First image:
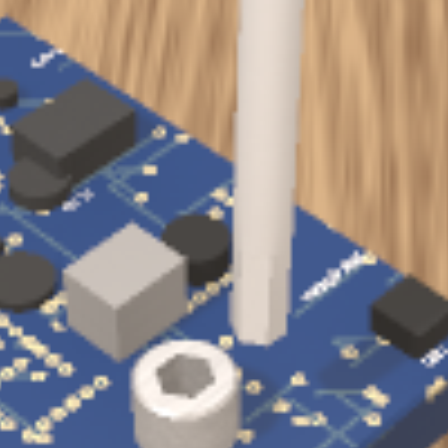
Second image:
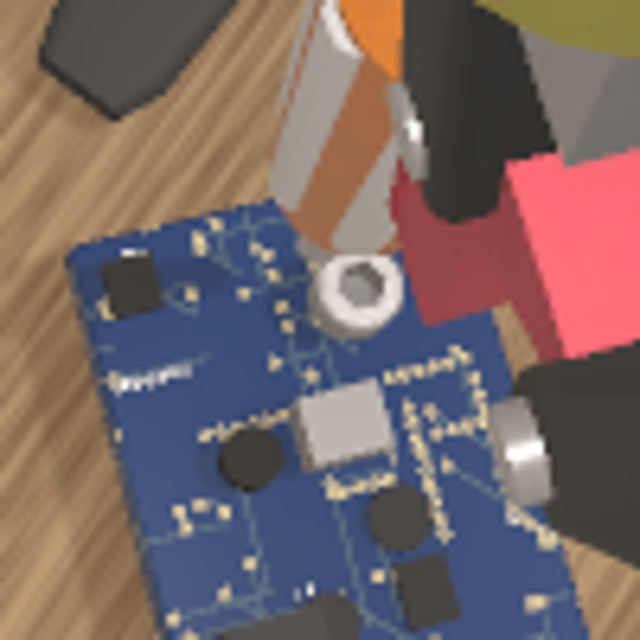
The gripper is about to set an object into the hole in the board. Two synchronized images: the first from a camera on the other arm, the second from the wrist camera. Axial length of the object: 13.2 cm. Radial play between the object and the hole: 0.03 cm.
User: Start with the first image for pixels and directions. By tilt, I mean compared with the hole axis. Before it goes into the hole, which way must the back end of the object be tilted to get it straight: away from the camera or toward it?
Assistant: The back end must be tilted 7.7° toward the camera.

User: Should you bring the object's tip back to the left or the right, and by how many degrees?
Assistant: The right, 1.8°
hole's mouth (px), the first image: (185, 375)
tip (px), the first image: (258, 330)
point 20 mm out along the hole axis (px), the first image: (179, 213)
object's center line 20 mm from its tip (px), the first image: (266, 141)
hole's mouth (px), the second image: (361, 285)
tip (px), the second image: (317, 244)
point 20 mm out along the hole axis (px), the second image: (396, 245)
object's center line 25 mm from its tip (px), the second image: (334, 213)
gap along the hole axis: 5.6 mm
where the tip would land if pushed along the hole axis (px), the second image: (309, 255)
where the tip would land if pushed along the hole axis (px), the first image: (258, 374)

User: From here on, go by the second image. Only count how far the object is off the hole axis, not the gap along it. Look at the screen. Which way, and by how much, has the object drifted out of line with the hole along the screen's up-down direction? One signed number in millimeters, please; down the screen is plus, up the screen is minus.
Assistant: -3.2 mm

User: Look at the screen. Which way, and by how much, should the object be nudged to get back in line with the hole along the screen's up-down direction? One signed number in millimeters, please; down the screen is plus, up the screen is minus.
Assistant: +3.2 mm
